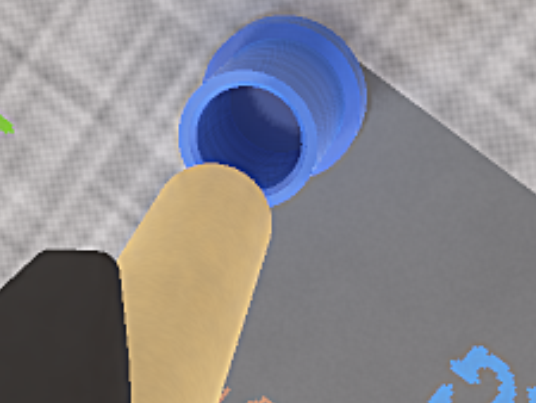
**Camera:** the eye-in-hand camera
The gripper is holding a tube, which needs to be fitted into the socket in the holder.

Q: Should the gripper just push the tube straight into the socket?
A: No. Swing the tube's back end 7.5° left and 4.0° toward the bottom of the picture, pivoting on its tip. Shift the tube 1.3 mm left and 2.8 mm toward the top of the picture. Then push it straight in.

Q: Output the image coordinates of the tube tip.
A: [212, 222]

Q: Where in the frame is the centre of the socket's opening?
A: [247, 140]

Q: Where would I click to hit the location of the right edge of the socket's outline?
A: [300, 143]

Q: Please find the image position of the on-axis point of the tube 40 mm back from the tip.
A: [153, 349]

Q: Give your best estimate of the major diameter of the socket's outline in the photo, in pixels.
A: 109 px

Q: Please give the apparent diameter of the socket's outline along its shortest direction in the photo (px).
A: 102 px

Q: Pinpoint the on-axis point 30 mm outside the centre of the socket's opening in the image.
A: [178, 220]

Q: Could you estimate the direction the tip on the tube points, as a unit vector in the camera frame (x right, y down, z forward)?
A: [0.11, -0.12, 0.99]

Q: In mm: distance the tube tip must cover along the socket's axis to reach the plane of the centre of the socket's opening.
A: 21.8 mm

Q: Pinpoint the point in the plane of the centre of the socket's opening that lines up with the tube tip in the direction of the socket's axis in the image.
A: [258, 164]

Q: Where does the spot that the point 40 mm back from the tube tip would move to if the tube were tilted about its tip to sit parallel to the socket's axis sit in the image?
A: [88, 377]
